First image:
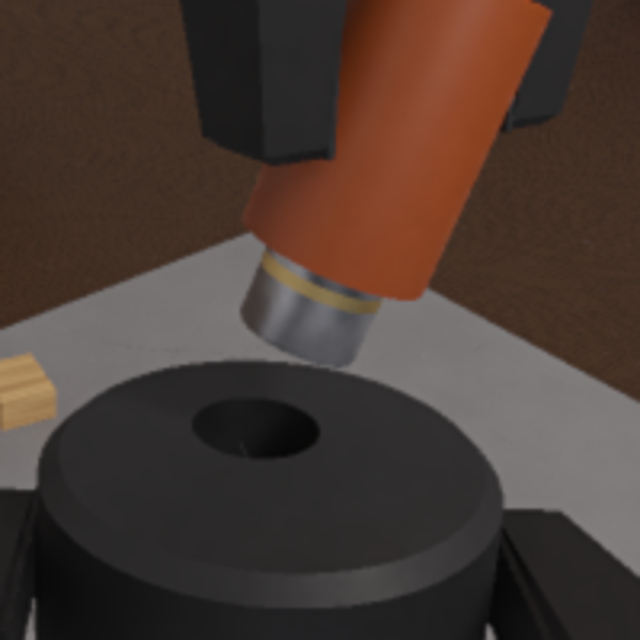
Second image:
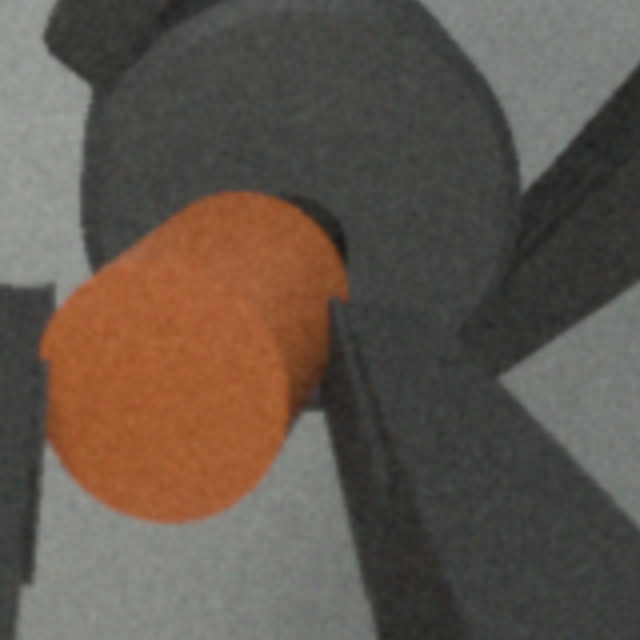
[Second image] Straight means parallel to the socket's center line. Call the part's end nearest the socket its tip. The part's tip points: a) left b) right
b

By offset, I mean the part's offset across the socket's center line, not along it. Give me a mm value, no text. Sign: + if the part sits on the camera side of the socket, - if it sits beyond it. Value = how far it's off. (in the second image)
2.0

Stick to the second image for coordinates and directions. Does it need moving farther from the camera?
Yes.

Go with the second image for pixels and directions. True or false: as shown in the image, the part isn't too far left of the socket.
False

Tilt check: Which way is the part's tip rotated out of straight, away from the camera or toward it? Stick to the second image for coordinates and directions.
The tip is rotated 13° away from the camera.
